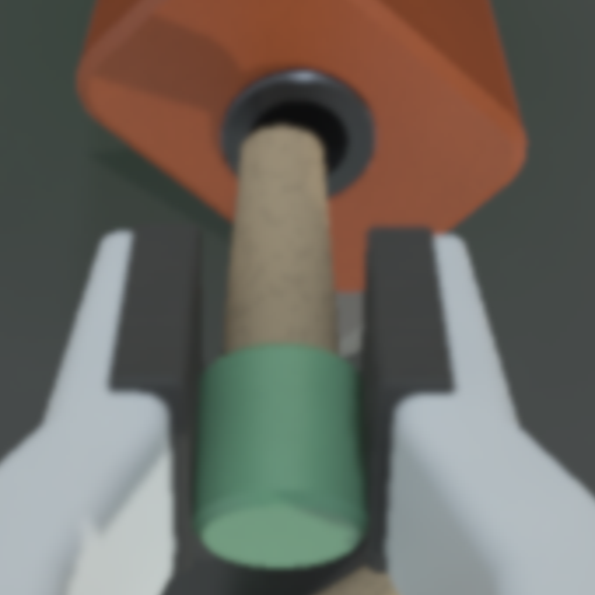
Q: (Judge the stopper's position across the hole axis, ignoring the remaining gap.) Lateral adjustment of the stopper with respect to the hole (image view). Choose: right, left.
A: Right

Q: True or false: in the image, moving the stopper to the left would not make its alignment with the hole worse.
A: False

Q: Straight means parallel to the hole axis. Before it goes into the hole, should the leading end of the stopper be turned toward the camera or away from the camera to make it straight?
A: away

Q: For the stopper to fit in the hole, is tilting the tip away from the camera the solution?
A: Yes

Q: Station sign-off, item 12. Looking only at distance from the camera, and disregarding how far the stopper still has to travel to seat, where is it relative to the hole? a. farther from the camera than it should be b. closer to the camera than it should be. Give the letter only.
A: b
